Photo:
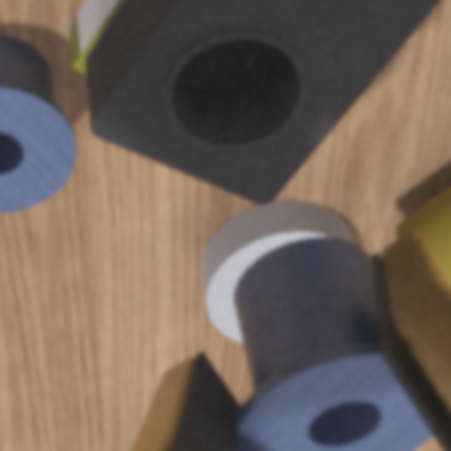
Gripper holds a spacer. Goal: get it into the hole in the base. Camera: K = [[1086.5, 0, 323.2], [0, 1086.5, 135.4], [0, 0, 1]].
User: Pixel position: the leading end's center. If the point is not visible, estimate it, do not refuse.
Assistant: (305, 287)

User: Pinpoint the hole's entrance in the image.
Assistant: (237, 94)

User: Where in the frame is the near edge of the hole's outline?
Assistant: (222, 41)

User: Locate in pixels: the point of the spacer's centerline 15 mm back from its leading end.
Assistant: (327, 361)

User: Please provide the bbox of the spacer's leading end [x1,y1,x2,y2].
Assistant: [233, 236, 375, 334]

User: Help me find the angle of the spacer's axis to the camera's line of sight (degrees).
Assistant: 51.4°

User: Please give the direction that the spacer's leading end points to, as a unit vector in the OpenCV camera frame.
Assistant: [-0.23, -0.66, 0.72]

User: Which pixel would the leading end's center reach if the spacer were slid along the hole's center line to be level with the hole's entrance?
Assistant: (257, 121)

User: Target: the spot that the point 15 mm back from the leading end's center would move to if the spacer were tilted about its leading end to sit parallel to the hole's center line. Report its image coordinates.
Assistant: (325, 357)

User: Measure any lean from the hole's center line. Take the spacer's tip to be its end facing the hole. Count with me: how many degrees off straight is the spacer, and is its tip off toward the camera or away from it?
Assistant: 4.2 degrees, toward the camera.

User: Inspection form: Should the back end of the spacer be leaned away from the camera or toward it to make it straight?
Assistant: The back end should be leaned 4.2° toward the camera.

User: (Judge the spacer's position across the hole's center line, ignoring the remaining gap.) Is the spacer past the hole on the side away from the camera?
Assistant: Yes

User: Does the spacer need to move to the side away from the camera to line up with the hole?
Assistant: No
